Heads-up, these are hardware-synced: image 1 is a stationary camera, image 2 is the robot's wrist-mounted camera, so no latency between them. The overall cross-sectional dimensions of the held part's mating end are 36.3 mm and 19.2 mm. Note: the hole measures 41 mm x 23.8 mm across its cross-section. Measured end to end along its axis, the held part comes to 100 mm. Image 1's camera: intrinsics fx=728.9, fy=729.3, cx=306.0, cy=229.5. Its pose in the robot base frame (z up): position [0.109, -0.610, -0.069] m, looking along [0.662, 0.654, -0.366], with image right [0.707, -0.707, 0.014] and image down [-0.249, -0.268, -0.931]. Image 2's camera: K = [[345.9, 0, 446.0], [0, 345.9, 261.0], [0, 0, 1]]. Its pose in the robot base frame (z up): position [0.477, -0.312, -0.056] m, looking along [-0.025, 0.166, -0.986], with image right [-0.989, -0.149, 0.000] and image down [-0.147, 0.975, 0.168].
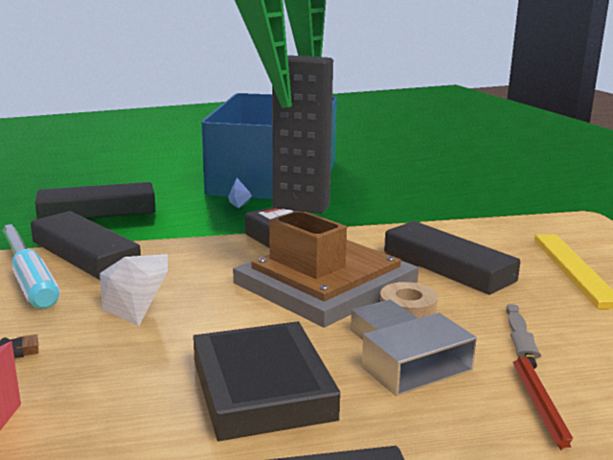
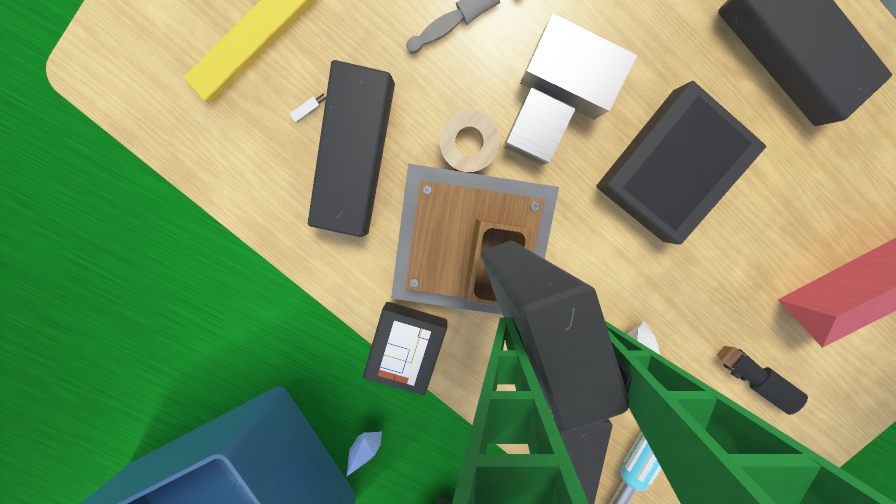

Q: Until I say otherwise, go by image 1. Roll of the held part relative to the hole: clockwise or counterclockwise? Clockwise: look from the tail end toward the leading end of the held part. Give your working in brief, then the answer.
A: Across its leading end, its midline runs from (277, 204) to (325, 209)
Matched to the hole, that would run from (284, 201) to (318, 213)
So it's rolled about 29° counterclockwise
Answer: counterclockwise

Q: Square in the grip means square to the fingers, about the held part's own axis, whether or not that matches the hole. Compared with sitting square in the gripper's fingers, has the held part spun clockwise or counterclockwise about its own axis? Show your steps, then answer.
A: Across its leading end, its midline runs from (277, 204) to (325, 209)
Square in the fingers, that would run from (281, 201) to (321, 212)
So it's rolled about 20° counterclockwise
Answer: counterclockwise

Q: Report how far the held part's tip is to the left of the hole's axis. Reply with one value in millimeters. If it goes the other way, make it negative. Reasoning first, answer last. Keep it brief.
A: Leading end at (301, 207), hole at (307, 222)
Gap along the axis ≈ 11.2 mm
Pushed straight in, it lands at (301, 222)
Its miss has a component of 6.8 px left
Scale that way ≈ 1.46 px/mm
Offset = 6.8 / 1.46 = 4.7 mm
Answer: 4.7
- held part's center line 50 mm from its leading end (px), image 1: (302, 135)
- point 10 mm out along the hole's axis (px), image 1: (308, 208)
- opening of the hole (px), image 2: (499, 266)
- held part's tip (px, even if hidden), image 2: (507, 276)
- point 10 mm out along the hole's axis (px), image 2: (502, 269)
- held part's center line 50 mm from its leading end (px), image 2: (529, 304)
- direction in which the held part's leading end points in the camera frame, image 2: [0.00, -0.17, 0.99]
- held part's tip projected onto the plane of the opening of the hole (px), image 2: (504, 272)
